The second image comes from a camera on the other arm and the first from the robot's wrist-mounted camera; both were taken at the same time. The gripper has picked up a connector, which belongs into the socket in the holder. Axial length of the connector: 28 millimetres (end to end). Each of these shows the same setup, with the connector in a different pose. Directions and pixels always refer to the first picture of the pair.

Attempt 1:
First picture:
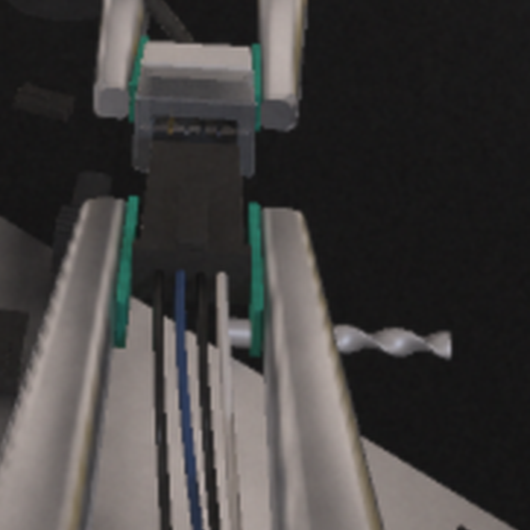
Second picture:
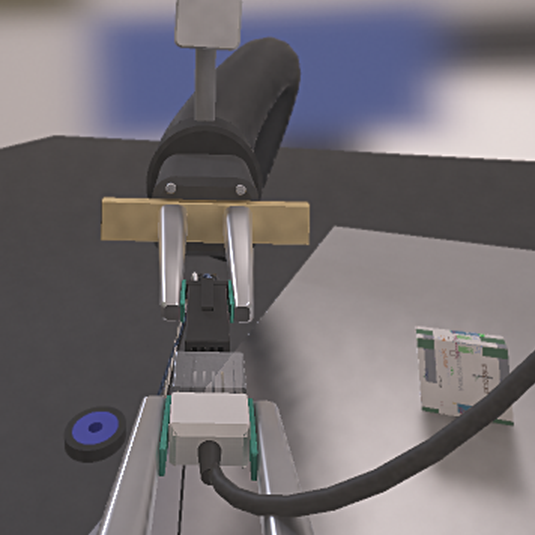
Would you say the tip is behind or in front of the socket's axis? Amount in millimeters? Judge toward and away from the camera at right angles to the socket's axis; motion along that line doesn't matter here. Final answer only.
0.0 mm

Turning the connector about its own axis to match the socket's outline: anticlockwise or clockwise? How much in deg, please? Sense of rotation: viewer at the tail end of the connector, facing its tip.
0 degrees

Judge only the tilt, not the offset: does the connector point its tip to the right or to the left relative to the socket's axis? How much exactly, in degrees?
0 degrees
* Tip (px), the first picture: (195, 160)
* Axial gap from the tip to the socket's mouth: 7.1 mm

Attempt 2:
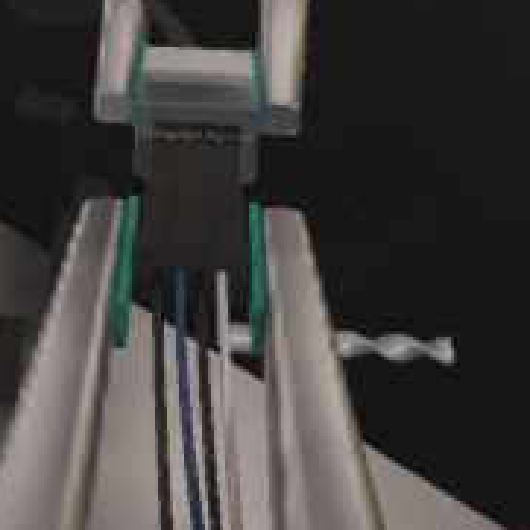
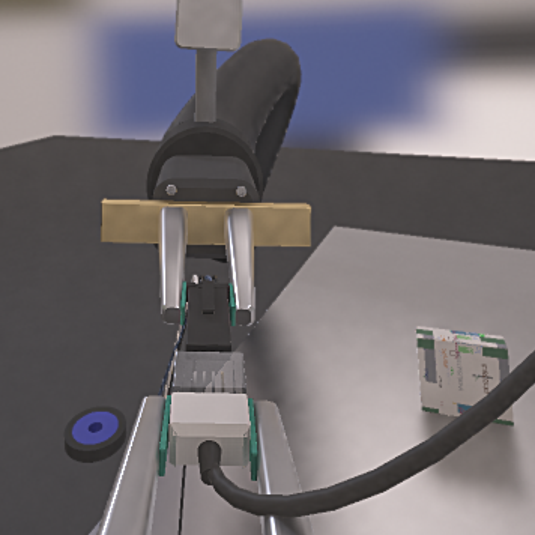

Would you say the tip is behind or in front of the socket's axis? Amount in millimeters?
0.0 mm

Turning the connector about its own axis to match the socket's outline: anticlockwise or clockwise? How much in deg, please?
0 degrees

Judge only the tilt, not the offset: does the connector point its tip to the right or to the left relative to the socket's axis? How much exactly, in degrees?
0 degrees
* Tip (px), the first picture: (194, 160)
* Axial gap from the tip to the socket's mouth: 5.6 mm

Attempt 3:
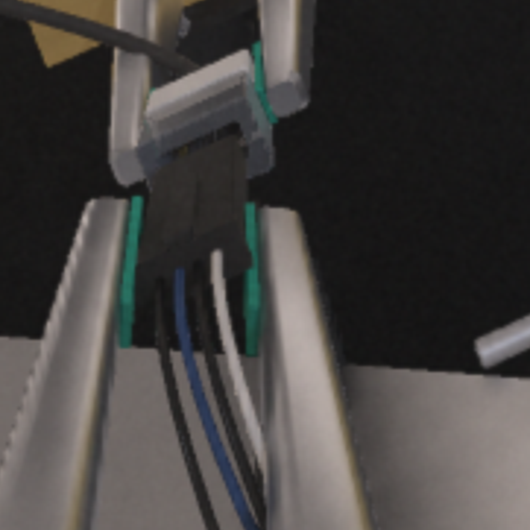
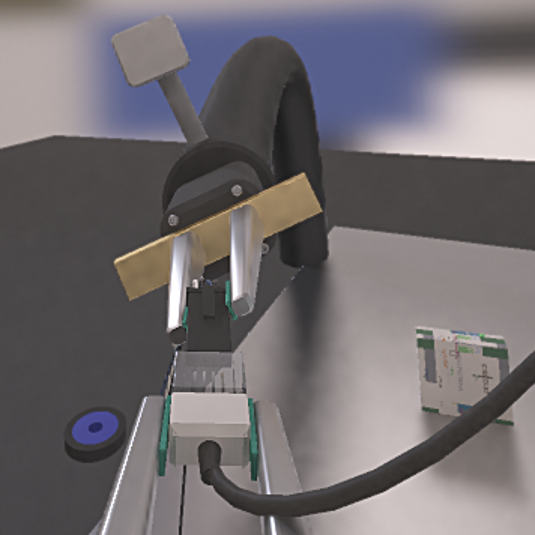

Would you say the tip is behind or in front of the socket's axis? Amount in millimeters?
0.1 mm behind

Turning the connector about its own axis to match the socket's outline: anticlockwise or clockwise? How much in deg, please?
0 degrees

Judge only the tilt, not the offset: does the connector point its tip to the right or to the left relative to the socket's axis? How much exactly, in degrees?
0 degrees
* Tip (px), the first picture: (201, 168)
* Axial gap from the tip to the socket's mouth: 3.3 mm
